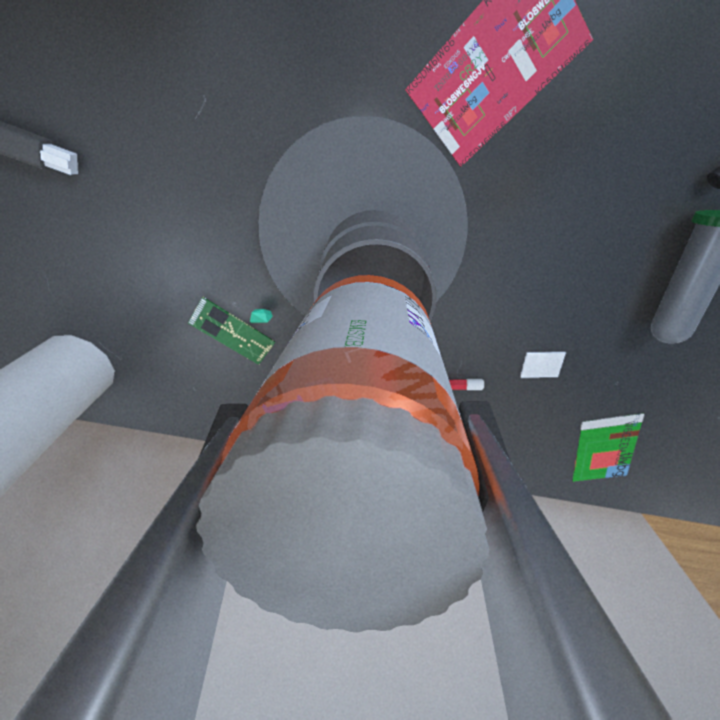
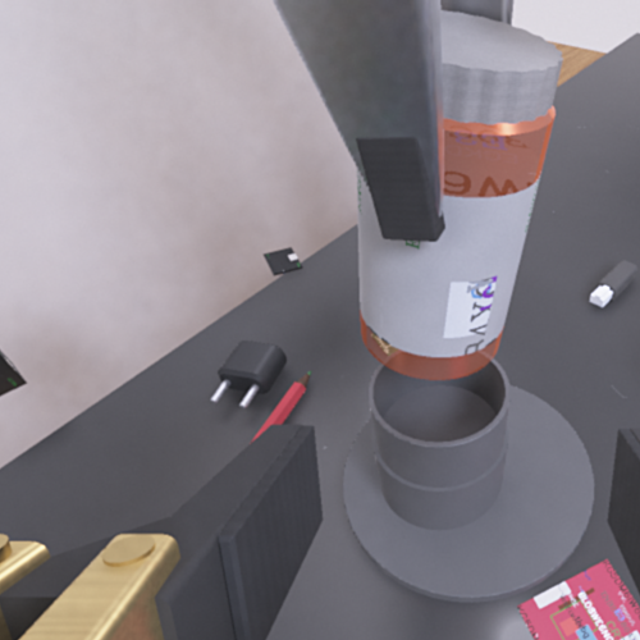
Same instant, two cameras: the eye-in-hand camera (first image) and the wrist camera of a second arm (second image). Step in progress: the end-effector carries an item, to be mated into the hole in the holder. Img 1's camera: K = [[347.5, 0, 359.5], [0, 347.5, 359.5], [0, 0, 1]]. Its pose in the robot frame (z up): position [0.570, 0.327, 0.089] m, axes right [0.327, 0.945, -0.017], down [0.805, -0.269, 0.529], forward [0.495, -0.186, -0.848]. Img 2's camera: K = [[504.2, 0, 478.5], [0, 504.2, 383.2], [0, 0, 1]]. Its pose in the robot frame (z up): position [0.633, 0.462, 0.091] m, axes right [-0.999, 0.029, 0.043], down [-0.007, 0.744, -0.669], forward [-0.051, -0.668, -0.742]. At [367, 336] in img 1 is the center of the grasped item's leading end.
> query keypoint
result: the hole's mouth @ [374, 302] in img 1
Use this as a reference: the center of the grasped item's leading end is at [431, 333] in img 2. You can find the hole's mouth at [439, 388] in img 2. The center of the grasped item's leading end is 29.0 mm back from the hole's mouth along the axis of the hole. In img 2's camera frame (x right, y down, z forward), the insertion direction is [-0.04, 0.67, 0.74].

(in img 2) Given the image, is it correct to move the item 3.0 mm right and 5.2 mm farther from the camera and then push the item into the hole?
Not yet. That move goes the wrong way. Swing the item's back end 6° left, pivoting on its leading end. Move the item 3.0 mm right and 5.2 mm closer to the camera. Then push it straight in.
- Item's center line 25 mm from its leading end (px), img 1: [364, 360]
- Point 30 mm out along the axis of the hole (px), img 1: [376, 328]
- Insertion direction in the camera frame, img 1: [0.02, -0.53, 0.85]
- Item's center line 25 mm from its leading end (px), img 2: [436, 284]
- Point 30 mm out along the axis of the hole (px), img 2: [438, 340]
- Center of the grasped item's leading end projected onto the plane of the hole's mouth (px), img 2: [433, 379]
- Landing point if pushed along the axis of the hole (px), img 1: [367, 311]
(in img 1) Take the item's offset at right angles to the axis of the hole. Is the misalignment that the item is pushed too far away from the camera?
Yes
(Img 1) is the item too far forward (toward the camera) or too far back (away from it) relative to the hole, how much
too far back, 4.5 mm
